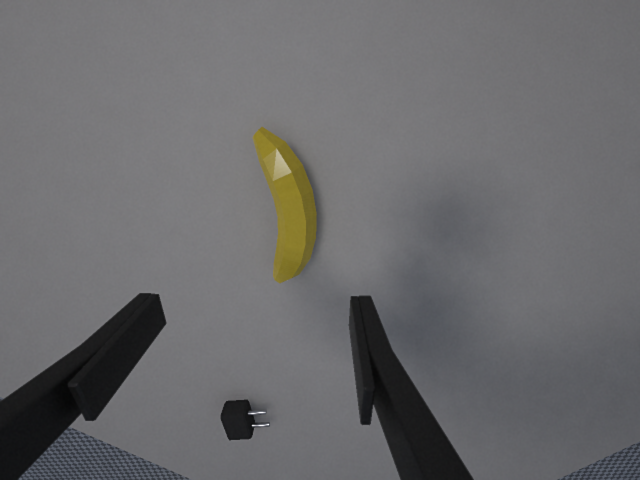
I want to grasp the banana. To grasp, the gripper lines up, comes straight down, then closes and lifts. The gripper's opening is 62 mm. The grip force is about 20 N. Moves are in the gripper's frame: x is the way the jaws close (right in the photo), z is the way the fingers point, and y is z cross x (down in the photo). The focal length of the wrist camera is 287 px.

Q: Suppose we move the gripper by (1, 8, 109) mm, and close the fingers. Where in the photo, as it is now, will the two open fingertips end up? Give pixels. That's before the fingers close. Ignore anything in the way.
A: (248, 218) and (337, 219)

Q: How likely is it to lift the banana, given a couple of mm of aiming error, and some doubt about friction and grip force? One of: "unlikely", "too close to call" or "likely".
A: too close to call
